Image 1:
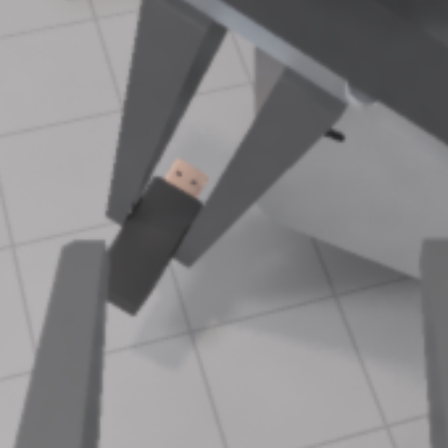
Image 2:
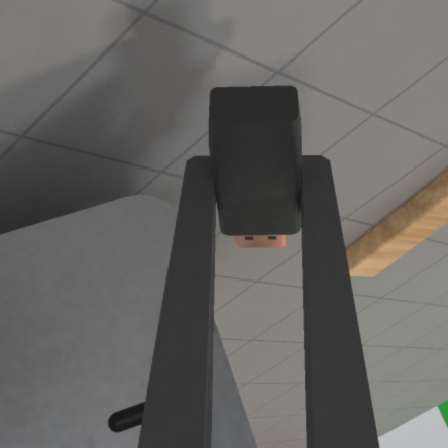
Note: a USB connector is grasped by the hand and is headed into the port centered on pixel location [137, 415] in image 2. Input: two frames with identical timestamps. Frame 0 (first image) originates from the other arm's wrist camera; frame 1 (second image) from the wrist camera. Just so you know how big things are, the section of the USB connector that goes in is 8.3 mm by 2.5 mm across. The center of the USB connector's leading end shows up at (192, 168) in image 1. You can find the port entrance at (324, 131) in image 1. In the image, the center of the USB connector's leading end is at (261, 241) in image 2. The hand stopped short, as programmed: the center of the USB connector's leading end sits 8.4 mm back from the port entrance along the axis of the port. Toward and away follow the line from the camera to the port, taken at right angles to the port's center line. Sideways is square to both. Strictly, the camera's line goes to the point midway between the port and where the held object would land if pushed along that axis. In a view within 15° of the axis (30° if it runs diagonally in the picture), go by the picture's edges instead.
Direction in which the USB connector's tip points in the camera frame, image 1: [0.42, -0.77, 0.47]
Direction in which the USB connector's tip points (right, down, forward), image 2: [0.03, 0.59, 0.80]
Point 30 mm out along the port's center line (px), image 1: (259, 242)
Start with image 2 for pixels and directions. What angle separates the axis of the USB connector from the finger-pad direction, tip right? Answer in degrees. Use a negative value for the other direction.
+2
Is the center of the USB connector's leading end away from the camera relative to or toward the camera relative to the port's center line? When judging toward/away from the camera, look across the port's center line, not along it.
Away
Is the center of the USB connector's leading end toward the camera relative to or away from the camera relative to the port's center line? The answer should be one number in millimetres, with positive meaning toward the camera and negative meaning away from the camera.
-20
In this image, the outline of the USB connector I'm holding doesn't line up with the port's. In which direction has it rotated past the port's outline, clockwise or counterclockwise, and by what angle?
Clockwise, 19°.
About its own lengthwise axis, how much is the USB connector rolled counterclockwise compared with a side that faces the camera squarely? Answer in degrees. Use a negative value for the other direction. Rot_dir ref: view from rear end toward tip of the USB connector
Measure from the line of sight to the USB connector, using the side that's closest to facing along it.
-3
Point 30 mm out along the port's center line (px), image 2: (104, 350)
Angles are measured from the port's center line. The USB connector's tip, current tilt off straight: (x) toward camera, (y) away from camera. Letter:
x
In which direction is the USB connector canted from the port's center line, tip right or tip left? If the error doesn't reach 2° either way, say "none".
none
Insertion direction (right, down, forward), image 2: [0.00, 0.54, 0.84]
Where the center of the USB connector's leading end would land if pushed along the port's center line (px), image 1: (210, 141)
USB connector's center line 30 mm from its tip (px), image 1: (124, 281)
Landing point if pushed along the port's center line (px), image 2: (261, 263)
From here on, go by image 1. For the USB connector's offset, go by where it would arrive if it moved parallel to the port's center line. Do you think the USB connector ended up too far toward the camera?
No
